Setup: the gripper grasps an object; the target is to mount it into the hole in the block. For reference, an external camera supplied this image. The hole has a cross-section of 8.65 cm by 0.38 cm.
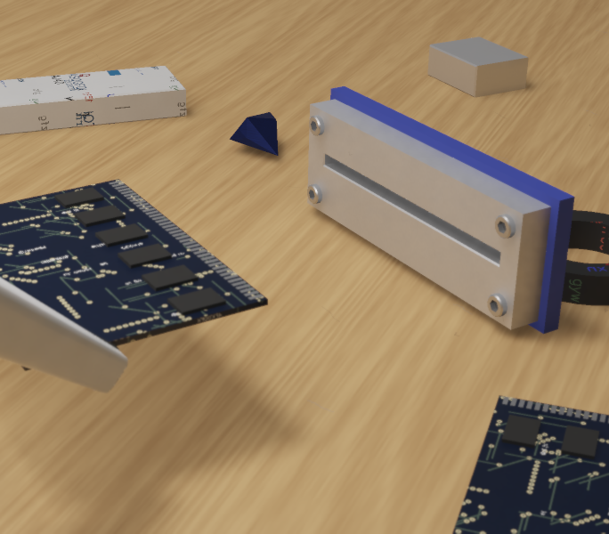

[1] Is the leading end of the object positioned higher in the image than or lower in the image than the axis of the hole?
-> Higher

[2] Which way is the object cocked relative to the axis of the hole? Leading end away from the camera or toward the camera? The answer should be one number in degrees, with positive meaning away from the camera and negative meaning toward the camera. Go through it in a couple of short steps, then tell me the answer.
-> If it were straight, the object would be seen about 65° from end-on
It's seen about 66° from end-on
Its rear end leans 66 - 65 = 1° away from the camera, so its leading end points toward the camera
=> -1

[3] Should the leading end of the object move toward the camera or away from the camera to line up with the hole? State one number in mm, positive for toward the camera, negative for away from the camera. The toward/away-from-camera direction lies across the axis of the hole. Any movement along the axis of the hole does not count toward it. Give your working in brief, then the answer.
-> Leading end at (186, 235), hole at (404, 205)
Gap along the axis ≈ 81.0 mm
Pushed straight in, it lands at (433, 176)
Its miss has a component of 35.0 px toward the camera
Scale that way ≈ 1.99 px/mm
Offset = 35.0 / 1.99 = 17.6 mm
=> -17.6

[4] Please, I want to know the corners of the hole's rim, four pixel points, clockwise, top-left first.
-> (324, 154), (499, 252), (498, 265), (323, 165)

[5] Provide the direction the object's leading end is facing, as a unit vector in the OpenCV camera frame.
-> [0.87, -0.22, 0.45]

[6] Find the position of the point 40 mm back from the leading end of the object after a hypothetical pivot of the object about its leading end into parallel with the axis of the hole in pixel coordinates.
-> (43, 270)

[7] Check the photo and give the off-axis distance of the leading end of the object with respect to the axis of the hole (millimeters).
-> 18.6 mm
